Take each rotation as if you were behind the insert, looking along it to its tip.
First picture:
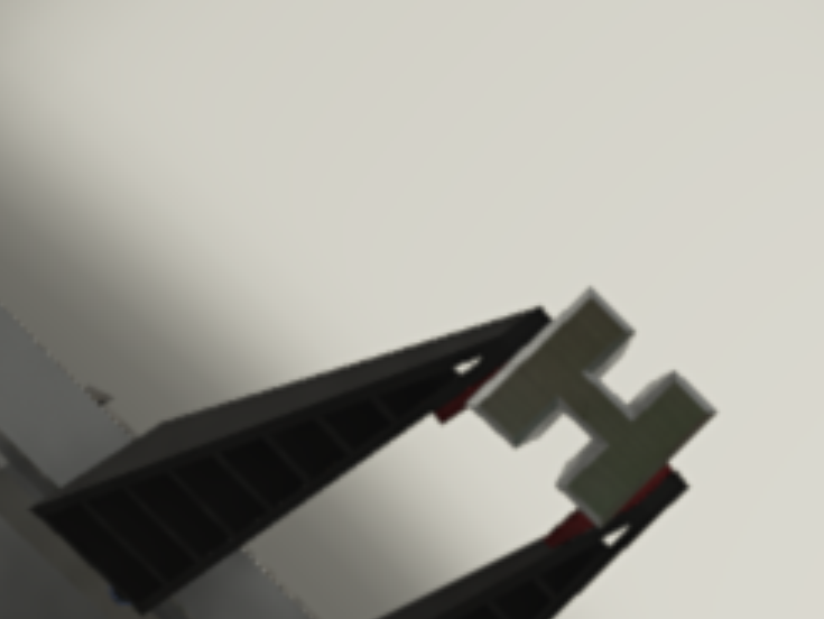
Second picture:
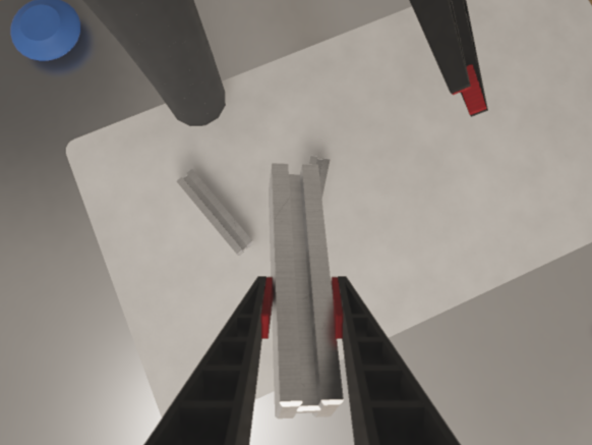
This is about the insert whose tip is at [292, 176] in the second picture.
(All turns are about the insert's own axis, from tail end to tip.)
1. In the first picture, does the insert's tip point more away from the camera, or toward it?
toward
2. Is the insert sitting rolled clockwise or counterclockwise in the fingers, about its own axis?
clockwise
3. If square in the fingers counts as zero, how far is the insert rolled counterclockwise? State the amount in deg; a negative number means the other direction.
-7.0
